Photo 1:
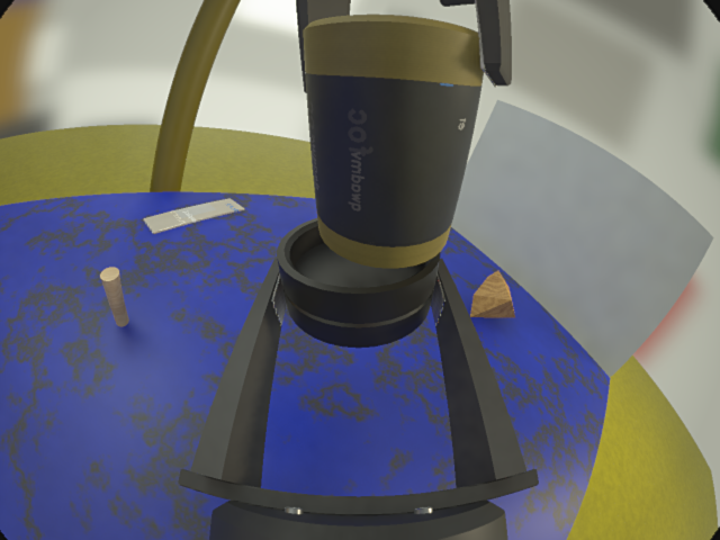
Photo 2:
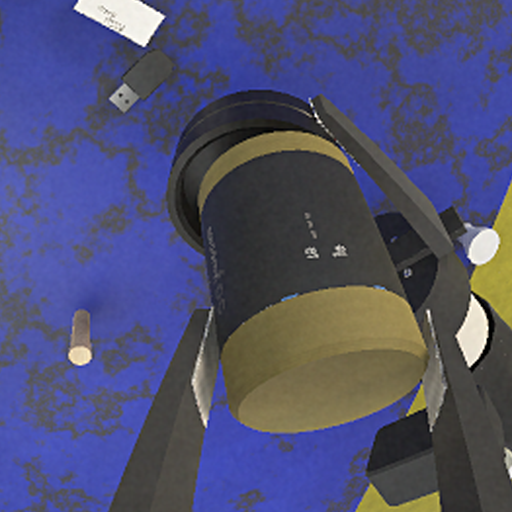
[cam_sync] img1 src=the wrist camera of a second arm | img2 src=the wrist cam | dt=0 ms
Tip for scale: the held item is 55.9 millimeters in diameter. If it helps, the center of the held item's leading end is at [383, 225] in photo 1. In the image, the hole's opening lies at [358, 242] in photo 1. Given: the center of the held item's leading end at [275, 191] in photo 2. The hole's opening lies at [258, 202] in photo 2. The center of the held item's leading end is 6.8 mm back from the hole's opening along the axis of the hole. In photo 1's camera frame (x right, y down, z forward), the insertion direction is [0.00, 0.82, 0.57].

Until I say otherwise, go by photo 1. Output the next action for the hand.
Swing the held item's rear end 12° farther from the camera, pivoting on its leading end. Move the held item 10.7 mm left and 3.5 mm closer to the camera. Then slide it straight in.
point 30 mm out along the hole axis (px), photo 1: [358, 174]
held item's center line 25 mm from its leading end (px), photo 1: [387, 173]
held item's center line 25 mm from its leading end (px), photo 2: [290, 242]
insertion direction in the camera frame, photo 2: [-0.10, -0.77, 0.62]
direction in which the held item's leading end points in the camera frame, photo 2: [-0.23, -0.85, 0.47]
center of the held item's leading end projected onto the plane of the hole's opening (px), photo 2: [275, 181]
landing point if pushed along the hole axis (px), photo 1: [383, 239]
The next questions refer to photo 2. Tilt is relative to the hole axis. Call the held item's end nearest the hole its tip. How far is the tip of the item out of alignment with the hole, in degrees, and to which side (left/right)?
8 degrees, left
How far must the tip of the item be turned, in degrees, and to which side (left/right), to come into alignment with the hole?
8 degrees, right
